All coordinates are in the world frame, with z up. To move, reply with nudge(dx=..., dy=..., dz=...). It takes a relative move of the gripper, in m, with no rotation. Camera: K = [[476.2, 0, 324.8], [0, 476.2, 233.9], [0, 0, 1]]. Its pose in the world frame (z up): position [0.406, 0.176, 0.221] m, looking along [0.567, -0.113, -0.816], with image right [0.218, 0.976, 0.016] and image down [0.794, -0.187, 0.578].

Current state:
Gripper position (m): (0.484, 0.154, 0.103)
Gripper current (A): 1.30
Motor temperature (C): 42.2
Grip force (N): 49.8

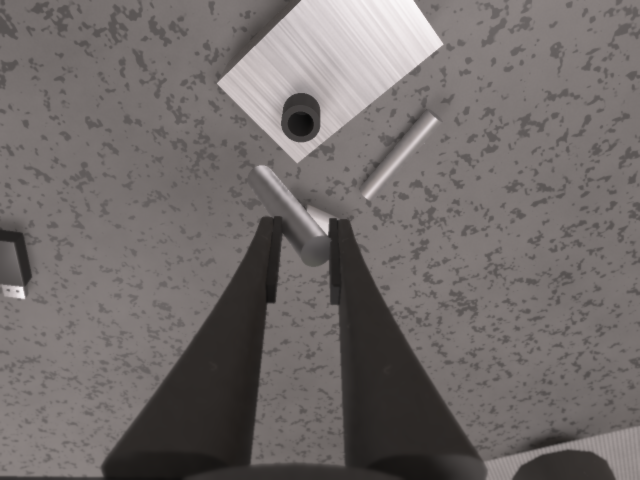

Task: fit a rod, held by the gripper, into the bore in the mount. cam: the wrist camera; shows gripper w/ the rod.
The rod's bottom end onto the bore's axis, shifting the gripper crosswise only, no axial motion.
nudge(dx=-0.007, dy=0.016, dz=0.000)
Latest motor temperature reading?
42.2 C
